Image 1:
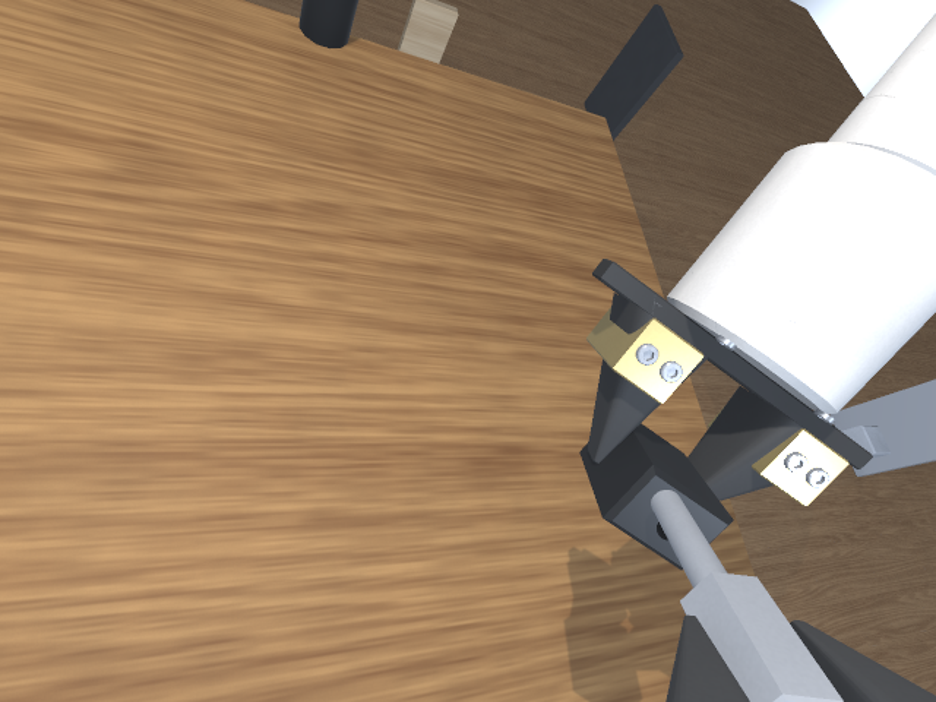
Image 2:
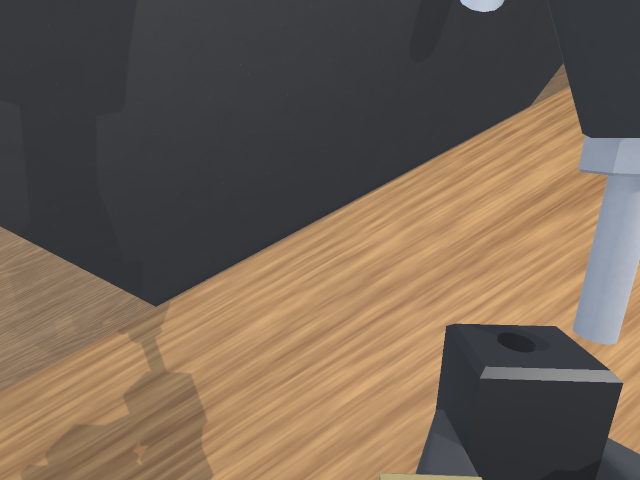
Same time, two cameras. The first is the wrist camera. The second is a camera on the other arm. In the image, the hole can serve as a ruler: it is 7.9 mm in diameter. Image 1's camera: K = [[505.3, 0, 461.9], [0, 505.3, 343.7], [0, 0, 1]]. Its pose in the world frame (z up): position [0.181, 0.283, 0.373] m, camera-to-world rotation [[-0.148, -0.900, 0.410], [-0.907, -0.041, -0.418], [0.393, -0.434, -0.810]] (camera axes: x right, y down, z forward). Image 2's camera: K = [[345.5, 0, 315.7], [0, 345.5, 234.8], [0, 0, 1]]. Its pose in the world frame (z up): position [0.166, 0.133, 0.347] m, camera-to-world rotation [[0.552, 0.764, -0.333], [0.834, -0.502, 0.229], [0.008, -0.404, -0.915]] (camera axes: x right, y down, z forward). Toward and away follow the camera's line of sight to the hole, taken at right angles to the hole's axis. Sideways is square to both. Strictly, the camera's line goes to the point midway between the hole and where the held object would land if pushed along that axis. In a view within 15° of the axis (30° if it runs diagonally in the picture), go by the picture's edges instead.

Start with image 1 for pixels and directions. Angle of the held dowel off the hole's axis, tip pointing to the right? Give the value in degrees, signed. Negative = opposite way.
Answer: 0
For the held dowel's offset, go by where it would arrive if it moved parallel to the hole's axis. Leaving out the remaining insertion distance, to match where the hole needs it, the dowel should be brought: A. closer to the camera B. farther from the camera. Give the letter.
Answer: B
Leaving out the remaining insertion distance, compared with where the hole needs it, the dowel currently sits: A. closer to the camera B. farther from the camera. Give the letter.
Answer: A
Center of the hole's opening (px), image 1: (671, 528)
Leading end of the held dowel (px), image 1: (665, 502)
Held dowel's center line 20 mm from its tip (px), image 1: (698, 559)
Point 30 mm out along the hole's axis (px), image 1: (722, 621)
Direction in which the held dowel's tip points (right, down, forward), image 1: [0.05, -0.29, 0.96]
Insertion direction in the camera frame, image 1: [0.05, -0.29, 0.96]
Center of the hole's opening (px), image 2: (515, 342)
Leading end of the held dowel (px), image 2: (594, 334)
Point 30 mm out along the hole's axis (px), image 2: (540, 210)
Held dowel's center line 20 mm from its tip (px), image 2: (618, 237)
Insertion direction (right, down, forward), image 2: [-0.01, 0.96, 0.26]
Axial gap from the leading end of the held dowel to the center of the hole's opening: 6 mm
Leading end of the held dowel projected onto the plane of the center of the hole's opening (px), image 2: (587, 362)
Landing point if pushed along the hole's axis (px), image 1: (657, 487)
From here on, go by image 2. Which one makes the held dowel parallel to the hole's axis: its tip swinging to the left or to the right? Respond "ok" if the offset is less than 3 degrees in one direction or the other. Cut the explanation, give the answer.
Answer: ok
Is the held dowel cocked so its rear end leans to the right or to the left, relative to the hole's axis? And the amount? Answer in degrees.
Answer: 0 degrees
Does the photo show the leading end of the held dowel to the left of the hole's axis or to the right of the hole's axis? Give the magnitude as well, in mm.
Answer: 13 mm right
